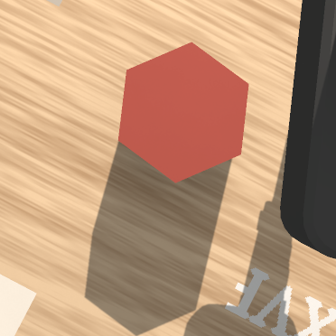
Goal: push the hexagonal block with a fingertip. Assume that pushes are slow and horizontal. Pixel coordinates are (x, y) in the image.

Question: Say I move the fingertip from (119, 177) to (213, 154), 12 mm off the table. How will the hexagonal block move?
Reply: It slides, and turns counterclockwise by about 30° (seen from above).
